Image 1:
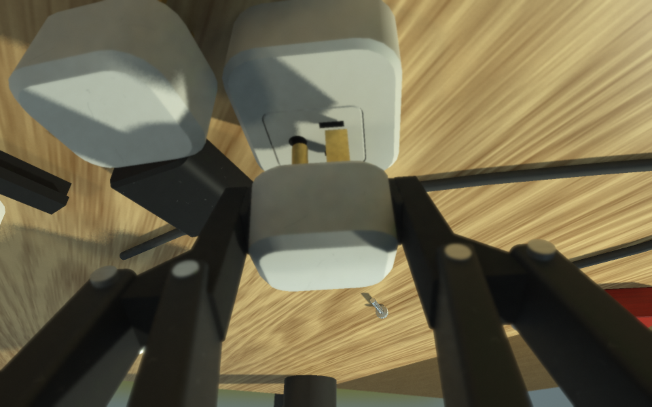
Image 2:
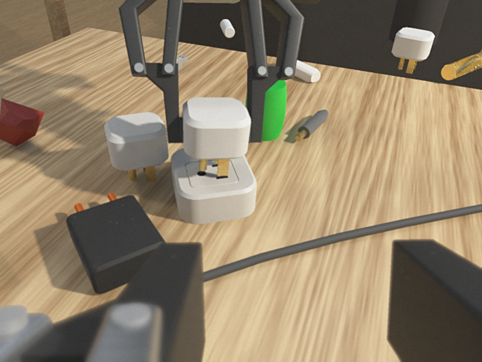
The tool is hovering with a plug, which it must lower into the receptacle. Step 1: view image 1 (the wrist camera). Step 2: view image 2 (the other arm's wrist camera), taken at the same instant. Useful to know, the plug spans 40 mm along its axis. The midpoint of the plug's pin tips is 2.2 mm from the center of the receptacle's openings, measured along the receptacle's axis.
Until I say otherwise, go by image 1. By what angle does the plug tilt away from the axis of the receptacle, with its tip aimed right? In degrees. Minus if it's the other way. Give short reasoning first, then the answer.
Tip at [319, 145]
30 mm back along its center line: [323, 235]
If it were straight, that would be at [316, 234]
The difference has a component of 7.0 px right
At about 3.84 px/mm, that's 7.0 / 3.84 = 1.8 mm
Its rear end leans asin(1.8 / 30) = 3° that way, so its tip points left
Final answer: -3

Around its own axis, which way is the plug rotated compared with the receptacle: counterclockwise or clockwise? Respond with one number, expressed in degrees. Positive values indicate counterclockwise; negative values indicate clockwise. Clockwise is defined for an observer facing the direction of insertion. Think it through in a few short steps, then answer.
Across its tip, its midline runs from [292, 147] to [346, 144]
Matched to the receptacle, that would run from [292, 148] to [346, 142]
So it's rolled about 5° clockwise
Final answer: -5

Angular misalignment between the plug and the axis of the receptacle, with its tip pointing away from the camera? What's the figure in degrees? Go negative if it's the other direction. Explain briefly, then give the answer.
If it were straight, the plug would be seen about 49° from end-on
It's seen about 51° from end-on
Its rear end leans 51 - 49 = 2° away from the camera, so its tip points towards the camera
Final answer: -2
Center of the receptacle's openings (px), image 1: [317, 140]
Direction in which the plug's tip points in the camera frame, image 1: [-0.05, -0.86, 0.51]
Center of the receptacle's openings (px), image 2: [211, 172]
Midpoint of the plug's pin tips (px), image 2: [212, 169]
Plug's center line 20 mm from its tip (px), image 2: [214, 140]
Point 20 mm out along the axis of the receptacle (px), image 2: [211, 143]
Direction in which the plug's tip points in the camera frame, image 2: [-0.09, 0.79, 0.61]
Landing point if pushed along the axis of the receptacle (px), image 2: [212, 172]
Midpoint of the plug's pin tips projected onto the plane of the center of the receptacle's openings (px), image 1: [319, 140]

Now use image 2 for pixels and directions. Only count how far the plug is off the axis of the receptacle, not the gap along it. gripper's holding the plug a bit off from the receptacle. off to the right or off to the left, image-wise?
to the right

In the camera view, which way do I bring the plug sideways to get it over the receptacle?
To the left
